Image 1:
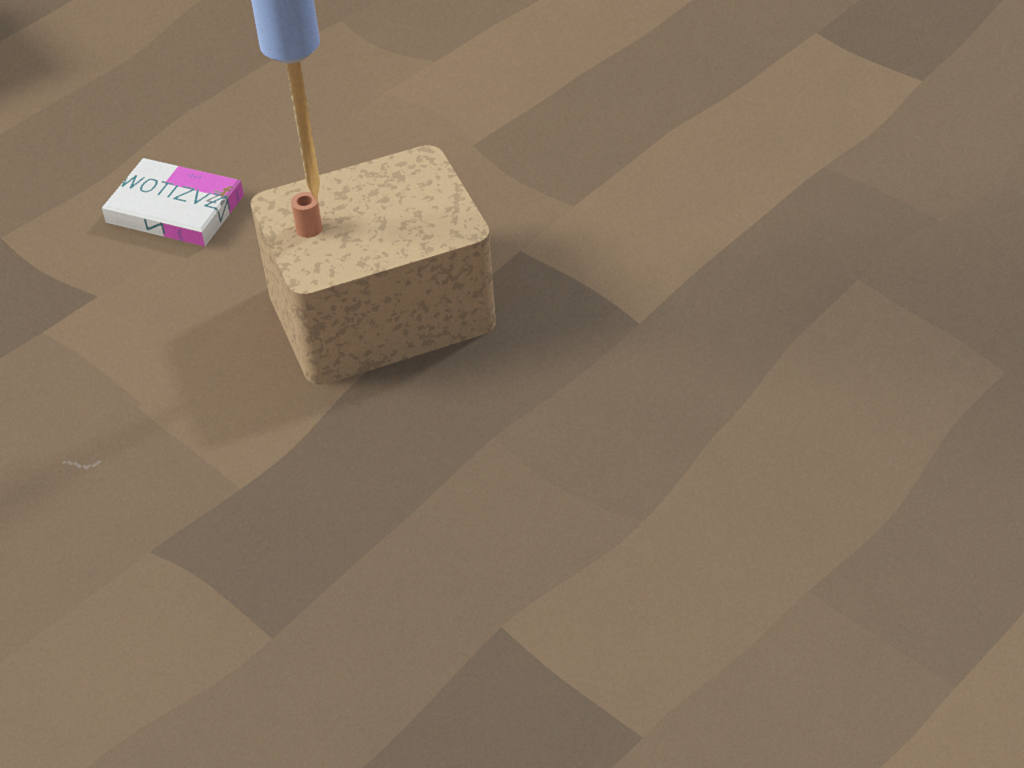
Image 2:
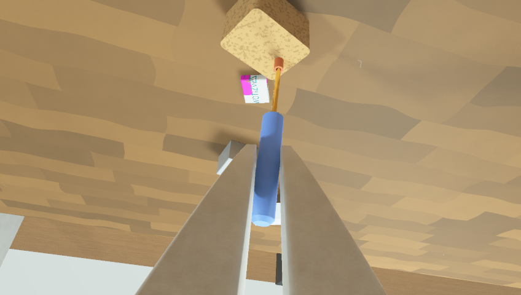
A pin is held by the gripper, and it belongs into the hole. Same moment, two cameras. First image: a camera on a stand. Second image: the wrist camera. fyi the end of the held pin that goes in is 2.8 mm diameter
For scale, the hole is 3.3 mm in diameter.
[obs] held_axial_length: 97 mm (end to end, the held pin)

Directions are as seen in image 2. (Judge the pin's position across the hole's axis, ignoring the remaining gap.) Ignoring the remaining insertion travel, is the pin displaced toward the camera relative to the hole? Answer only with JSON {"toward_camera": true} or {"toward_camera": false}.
{"toward_camera": true}
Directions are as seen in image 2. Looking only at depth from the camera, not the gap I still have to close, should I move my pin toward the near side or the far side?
Toward the far side.
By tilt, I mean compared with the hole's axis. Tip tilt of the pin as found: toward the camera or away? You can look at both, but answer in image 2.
As found, the tip is tilted 2° toward the camera.
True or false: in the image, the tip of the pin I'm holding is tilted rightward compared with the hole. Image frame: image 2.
True
